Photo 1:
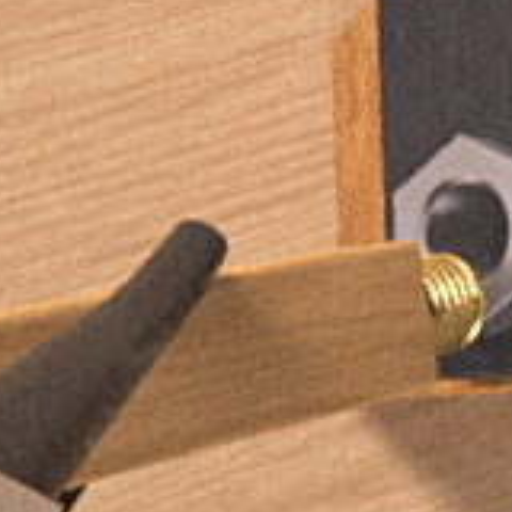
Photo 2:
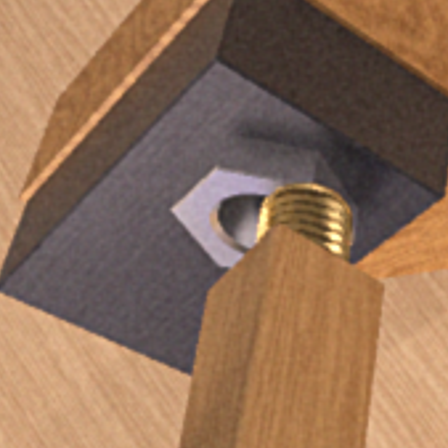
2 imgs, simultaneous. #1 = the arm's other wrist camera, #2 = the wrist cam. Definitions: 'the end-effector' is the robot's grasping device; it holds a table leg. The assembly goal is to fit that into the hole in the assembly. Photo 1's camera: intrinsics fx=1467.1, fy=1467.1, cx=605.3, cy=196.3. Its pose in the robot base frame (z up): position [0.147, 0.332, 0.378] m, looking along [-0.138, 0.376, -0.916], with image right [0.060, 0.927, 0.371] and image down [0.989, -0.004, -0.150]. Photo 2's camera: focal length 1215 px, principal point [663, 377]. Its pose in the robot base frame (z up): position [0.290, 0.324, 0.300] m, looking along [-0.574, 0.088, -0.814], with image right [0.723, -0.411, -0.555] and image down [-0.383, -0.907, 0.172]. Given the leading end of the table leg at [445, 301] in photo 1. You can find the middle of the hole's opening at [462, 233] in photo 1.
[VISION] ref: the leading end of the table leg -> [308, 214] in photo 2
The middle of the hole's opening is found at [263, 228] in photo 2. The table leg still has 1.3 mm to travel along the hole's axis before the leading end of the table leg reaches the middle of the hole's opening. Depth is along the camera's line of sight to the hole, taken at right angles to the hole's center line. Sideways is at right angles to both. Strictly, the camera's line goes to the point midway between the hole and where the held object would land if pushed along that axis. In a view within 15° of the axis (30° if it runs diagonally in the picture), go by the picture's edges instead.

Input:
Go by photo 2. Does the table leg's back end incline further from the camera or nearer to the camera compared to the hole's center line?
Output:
Nearer
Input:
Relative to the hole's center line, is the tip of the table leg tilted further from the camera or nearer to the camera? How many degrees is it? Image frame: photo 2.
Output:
9° further
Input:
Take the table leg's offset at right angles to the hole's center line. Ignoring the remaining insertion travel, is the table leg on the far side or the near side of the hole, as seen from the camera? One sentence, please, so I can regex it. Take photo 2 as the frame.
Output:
It is on the near side.
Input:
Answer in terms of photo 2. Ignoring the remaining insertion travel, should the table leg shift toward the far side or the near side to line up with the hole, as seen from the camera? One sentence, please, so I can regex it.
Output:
It should shift toward the far side.
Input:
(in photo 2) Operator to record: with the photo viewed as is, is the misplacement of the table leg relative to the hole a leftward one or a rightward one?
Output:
Rightward
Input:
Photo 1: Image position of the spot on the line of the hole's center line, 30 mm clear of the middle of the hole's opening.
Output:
[334, 219]
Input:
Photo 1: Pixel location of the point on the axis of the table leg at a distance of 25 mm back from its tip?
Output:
[345, 324]
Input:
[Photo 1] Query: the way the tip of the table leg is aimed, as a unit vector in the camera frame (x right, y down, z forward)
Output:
[0.48, -0.07, 0.88]
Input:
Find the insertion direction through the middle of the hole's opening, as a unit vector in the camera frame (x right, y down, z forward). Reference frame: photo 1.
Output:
[0.52, 0.09, 0.85]
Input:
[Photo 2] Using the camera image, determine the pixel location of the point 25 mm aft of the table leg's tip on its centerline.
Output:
[293, 314]
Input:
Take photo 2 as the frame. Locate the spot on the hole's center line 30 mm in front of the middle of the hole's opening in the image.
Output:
[230, 363]
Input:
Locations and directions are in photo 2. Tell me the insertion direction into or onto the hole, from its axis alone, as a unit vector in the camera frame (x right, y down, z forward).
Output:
[0.00, -0.83, 0.55]
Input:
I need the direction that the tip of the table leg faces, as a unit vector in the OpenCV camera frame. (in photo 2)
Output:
[-0.09, -0.75, 0.66]
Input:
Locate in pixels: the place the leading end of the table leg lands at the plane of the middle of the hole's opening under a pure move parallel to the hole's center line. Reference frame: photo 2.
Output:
[309, 209]
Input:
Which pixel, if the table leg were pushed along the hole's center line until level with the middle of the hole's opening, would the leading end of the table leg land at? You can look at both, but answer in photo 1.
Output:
[450, 302]
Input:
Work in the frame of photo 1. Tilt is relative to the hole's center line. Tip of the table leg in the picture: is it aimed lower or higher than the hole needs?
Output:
higher
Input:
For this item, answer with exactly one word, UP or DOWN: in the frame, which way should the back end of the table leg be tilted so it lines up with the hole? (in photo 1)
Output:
UP
